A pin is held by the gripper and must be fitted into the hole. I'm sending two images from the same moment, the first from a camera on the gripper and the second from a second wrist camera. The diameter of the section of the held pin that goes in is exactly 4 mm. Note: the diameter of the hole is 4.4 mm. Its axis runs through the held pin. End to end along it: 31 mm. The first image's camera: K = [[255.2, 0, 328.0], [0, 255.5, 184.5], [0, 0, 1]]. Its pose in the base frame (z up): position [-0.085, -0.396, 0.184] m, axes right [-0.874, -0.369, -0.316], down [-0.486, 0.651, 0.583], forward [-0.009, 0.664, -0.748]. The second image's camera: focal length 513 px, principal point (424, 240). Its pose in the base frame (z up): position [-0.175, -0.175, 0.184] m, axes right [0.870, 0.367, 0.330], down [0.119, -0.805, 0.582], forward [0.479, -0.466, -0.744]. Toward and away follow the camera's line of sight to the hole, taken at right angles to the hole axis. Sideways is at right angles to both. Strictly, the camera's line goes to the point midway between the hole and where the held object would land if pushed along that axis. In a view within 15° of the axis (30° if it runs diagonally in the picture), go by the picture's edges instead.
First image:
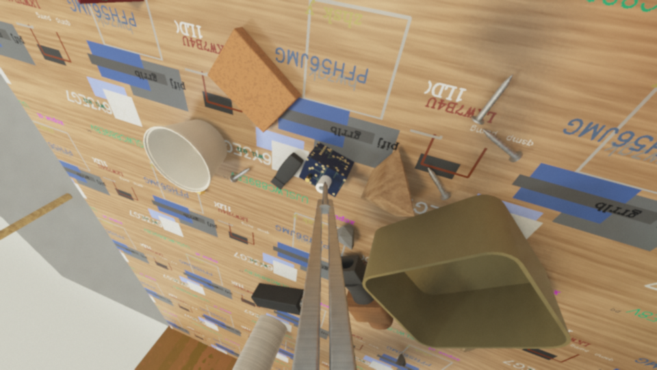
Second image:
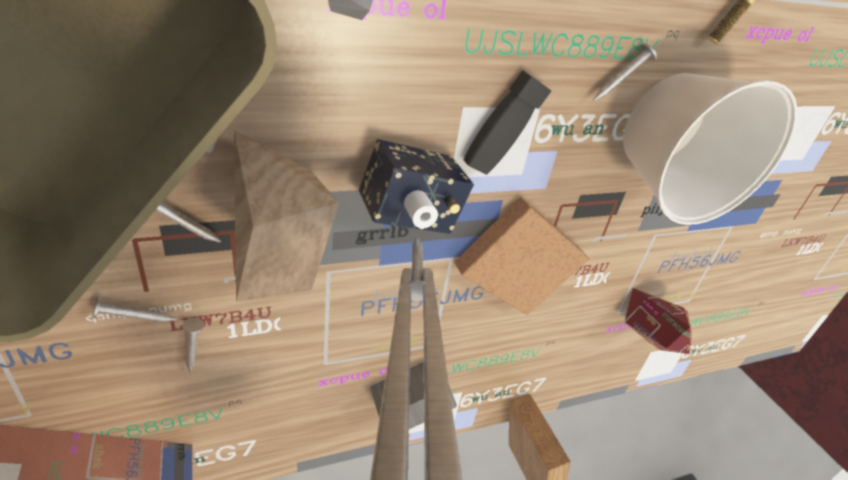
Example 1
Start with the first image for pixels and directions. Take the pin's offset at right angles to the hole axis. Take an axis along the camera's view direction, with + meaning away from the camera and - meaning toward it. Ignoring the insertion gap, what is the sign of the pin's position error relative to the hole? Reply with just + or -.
-
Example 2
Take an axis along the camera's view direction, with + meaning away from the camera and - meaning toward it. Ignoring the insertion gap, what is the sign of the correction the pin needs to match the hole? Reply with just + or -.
+
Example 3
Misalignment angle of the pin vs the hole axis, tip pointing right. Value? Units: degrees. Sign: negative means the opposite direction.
-17
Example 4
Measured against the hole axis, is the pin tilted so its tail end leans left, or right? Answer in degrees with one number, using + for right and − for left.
17
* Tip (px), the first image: (325, 181)
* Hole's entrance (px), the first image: (321, 188)
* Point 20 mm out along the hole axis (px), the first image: (312, 204)
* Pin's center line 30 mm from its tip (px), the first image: (325, 208)
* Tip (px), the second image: (417, 236)
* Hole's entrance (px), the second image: (425, 217)
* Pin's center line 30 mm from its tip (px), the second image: (417, 290)
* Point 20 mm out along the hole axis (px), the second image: (444, 248)
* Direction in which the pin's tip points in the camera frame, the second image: [-0.01, -0.62, 0.79]
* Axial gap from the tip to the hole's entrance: 0.5 mm
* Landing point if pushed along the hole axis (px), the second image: (417, 235)
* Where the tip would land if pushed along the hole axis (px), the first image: (325, 181)
